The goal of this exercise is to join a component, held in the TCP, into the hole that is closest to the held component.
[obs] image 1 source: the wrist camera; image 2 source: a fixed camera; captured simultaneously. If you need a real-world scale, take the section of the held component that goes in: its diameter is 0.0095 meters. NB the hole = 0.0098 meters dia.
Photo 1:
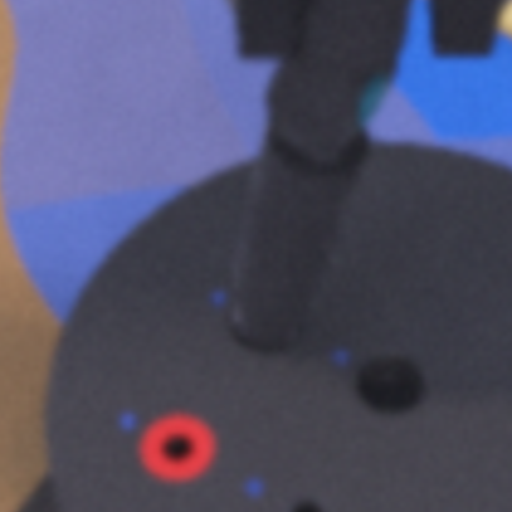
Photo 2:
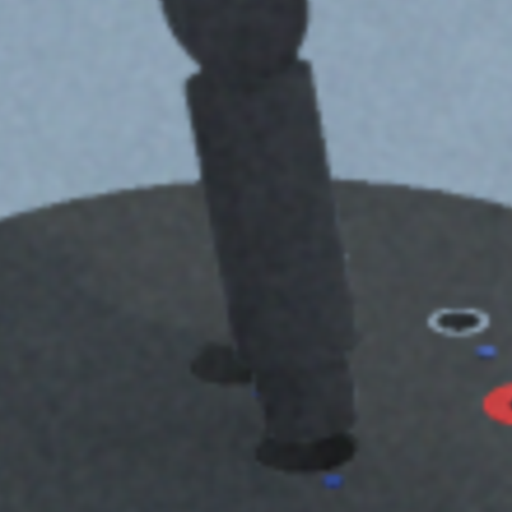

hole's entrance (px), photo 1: (266, 322)
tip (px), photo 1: (267, 322)
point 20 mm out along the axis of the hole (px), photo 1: (264, 230)
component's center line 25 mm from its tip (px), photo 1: (299, 203)
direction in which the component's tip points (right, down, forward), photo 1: [-0.16, 0.40, 0.90]
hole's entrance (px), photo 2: (304, 447)
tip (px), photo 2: (312, 424)
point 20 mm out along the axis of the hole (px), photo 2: (296, 264)
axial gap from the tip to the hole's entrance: 1.9 mm
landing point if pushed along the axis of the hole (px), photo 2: (313, 441)
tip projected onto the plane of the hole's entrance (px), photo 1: (267, 330)

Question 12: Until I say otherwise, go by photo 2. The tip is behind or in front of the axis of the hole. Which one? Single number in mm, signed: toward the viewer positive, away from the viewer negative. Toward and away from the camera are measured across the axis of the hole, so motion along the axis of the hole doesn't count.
-1.1

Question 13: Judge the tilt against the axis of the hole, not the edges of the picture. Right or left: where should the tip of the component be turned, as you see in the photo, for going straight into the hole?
left

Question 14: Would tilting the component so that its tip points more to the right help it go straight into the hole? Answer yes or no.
no

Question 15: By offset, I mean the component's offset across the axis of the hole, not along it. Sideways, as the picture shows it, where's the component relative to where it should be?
Too far right

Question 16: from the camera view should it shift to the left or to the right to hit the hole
to the left

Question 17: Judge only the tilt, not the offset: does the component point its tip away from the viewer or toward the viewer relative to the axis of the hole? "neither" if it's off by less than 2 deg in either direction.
toward

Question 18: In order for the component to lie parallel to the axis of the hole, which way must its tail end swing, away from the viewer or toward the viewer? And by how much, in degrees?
7 deg toward
